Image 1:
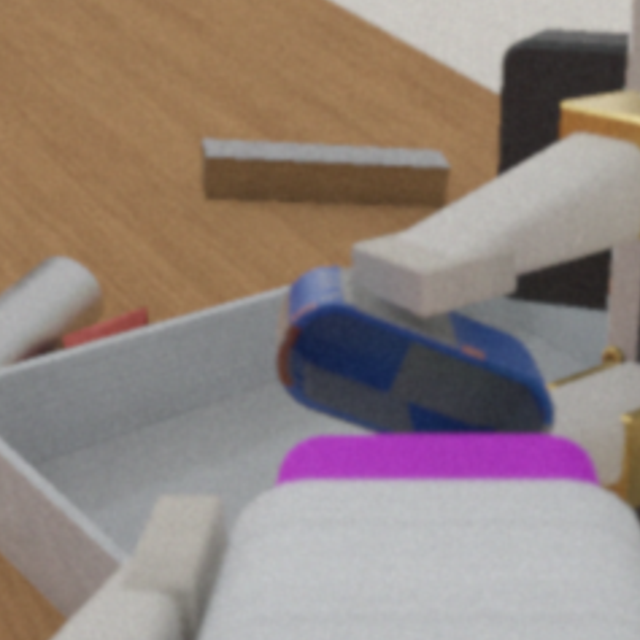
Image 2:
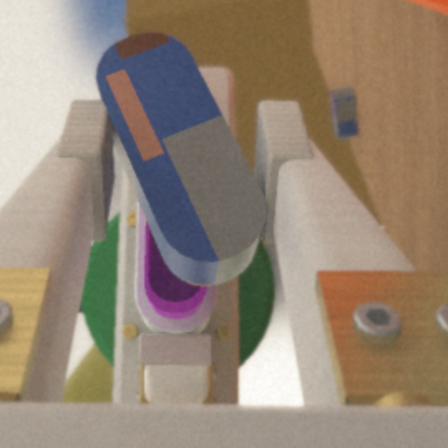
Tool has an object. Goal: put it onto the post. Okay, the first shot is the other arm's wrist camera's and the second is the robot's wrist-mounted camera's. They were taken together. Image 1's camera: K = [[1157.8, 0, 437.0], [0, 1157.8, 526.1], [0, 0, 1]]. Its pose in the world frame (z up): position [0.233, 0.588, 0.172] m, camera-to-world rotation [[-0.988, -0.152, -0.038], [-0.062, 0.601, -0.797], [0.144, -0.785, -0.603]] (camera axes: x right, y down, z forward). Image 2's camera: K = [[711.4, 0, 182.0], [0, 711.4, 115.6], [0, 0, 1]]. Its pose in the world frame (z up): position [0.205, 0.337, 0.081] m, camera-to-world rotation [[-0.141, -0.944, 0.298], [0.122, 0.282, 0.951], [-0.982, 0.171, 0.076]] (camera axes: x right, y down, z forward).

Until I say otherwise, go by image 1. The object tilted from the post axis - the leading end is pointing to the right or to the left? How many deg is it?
6° right

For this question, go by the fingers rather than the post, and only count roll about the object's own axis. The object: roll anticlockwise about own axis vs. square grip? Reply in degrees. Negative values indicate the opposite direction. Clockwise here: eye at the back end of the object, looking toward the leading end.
+24

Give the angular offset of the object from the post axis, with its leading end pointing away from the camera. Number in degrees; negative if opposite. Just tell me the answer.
0

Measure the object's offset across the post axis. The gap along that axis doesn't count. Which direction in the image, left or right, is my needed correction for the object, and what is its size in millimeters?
Right, 2.4 mm

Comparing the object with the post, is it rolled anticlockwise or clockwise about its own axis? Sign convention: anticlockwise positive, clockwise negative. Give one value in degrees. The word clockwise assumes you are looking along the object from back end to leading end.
+24
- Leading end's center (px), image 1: (419,392)
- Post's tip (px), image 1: (437,484)
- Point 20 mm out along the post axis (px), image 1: (437,412)
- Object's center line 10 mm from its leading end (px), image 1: (413,364)
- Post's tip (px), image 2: (176,221)
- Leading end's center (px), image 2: (177,175)
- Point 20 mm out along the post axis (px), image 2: (176,198)
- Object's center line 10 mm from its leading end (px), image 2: (177,151)
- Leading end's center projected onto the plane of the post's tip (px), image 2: (178,210)
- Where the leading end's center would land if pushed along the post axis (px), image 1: (416,486)
